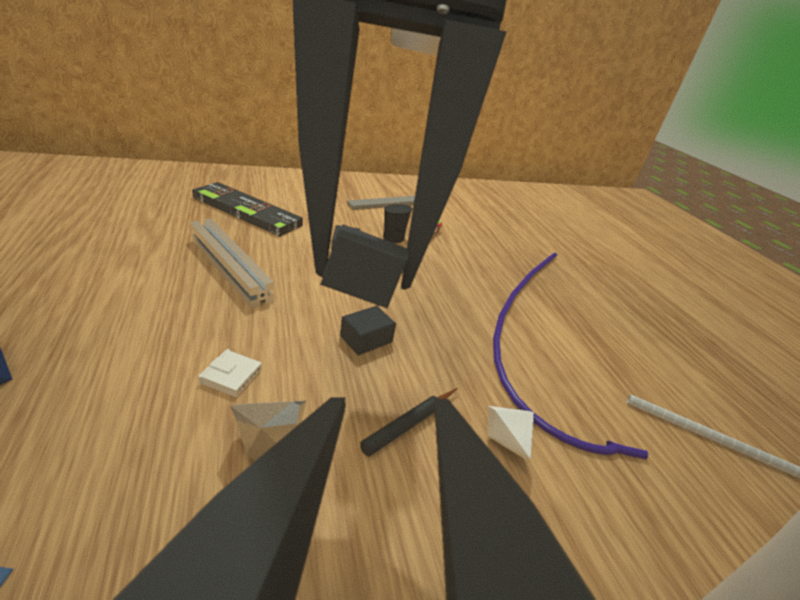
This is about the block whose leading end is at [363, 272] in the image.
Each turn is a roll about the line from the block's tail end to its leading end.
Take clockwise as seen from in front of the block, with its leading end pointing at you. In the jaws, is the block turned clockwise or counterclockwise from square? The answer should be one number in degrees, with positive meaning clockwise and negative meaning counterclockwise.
12
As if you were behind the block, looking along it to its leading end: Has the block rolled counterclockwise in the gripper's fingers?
yes
